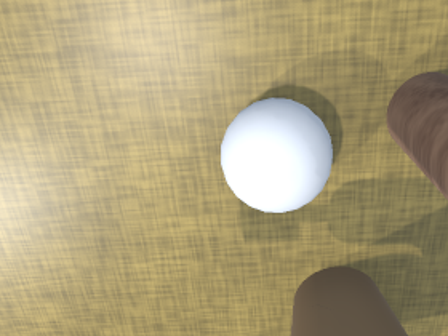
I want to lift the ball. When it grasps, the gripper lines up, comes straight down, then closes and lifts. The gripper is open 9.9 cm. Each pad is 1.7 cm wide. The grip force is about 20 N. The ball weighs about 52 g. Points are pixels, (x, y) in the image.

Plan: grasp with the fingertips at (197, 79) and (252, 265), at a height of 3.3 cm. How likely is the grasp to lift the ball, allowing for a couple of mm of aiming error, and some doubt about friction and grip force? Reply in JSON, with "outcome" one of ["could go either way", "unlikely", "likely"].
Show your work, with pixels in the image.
Way in: clear.
The fingers overlap it by 1.6 cm from their tips.
They meet a corner or a slope.
That's too steep for friction to hold.
Answer: {"outcome": "unlikely"}
